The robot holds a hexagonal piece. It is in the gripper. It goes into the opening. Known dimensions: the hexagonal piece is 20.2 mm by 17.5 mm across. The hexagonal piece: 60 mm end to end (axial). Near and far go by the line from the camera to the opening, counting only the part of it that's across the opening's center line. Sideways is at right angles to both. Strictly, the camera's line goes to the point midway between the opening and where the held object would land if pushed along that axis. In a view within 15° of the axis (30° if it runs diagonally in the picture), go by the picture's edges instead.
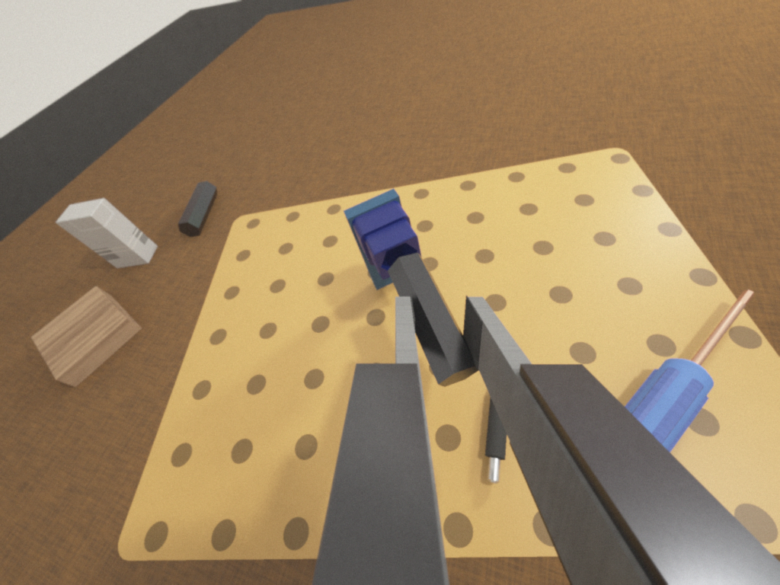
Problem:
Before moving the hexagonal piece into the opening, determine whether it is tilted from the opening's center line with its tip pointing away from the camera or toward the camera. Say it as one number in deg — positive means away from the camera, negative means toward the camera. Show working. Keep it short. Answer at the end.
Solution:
Tip at (406, 265)
50 mm back along its center line: (449, 354)
If it were straight, that would be at (455, 345)
The difference has a component of 6.0 px away from the camera
At about 0.96 px/mm, that's 6.0 / 0.96 = 6.2 mm
Its tail end leans asin(6.2 / 50) = 7° that way, so its tip points toward the camera
So: -7
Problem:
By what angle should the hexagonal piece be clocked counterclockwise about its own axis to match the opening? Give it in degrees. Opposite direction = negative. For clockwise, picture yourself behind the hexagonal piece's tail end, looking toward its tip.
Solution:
14
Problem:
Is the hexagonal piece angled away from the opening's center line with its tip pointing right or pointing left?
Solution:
right
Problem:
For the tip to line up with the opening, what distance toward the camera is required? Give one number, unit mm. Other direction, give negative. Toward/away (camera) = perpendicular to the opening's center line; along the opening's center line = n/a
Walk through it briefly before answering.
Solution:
Tip at (406, 265), opening at (399, 258)
Gap along the axis ≈ 11.5 mm
Pushed straight in, it lands at (397, 251)
Its miss has a component of 7.3 px toward the camera
Scale that way ≈ 1.25 px/mm
Offset = 7.3 / 1.25 = 5.8 mm
So: -5.8
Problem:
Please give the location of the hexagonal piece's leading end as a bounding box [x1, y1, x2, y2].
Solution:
[388, 253, 423, 277]
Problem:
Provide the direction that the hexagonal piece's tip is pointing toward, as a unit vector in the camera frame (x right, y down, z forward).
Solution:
[-0.35, -0.80, 0.48]
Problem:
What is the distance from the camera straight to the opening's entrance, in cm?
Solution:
18.4 cm
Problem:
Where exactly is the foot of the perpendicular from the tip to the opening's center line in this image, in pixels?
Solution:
(408, 273)
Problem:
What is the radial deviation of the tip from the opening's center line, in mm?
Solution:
6.0 mm
